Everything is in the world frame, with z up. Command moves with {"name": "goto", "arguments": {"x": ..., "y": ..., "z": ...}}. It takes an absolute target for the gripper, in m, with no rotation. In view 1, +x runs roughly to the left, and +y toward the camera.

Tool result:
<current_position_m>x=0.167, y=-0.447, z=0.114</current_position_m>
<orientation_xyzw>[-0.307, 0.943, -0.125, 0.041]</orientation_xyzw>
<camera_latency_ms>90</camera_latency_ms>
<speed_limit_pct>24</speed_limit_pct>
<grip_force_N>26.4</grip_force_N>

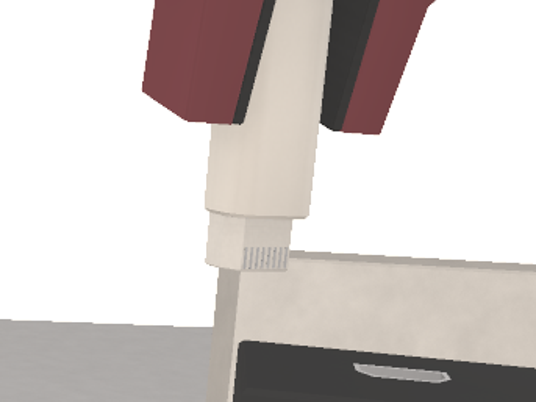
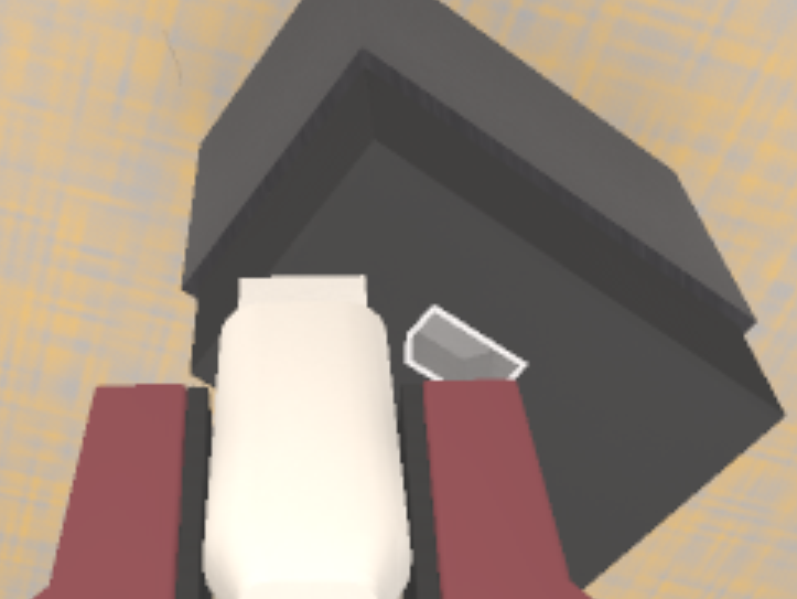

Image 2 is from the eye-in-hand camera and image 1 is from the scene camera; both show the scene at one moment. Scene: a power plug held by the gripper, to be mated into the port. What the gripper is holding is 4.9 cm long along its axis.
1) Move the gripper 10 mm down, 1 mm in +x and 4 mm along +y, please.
{"name": "goto", "arguments": {"x": 0.168, "y": -0.443, "z": 0.104}}
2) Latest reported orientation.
[-0.307, 0.943, -0.125, 0.041]
